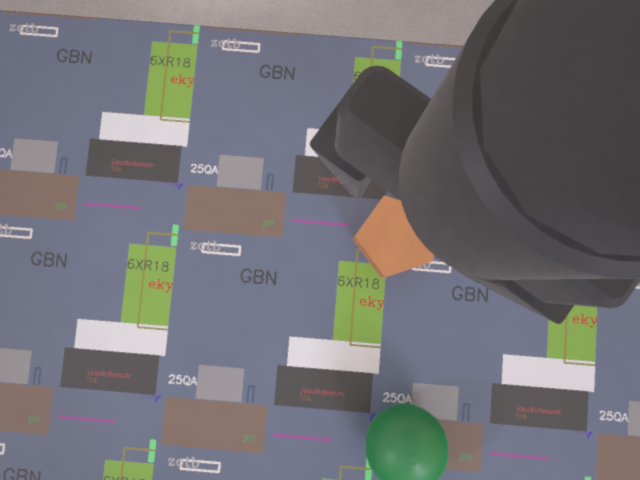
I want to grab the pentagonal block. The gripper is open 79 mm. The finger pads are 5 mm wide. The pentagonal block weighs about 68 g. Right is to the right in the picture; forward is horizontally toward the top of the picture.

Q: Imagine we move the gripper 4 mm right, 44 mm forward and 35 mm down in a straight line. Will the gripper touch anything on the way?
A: No
